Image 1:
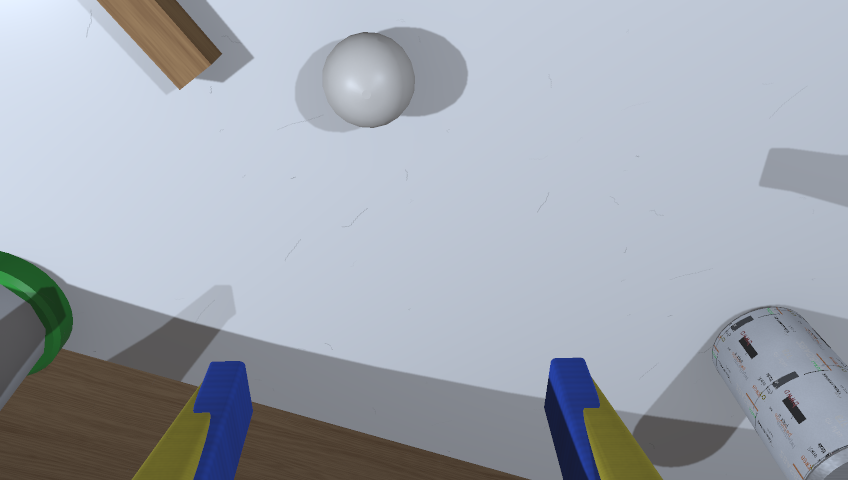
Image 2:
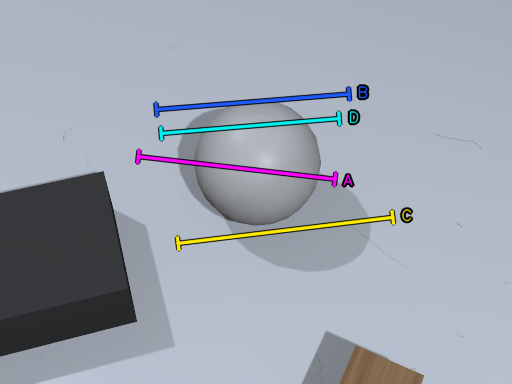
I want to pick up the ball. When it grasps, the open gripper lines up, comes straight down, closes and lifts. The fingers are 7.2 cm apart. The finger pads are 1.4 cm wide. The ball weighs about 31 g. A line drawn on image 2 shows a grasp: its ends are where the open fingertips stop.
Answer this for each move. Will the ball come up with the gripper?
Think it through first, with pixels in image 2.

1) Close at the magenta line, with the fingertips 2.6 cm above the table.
Open fingertips: [138, 156] and [335, 179]
Way in: clear.
The fingers overlap it by 2.1 cm from their tips.
Width at the pads: 4.5 cm
Once gripped, the pads press on it about 10° from head-on.
Weight: about 31 g
Center of mass: [257, 162], 0.6 cm horizontally from the middle of where it's gripped
The pads can hold that.
Answer: Yes.
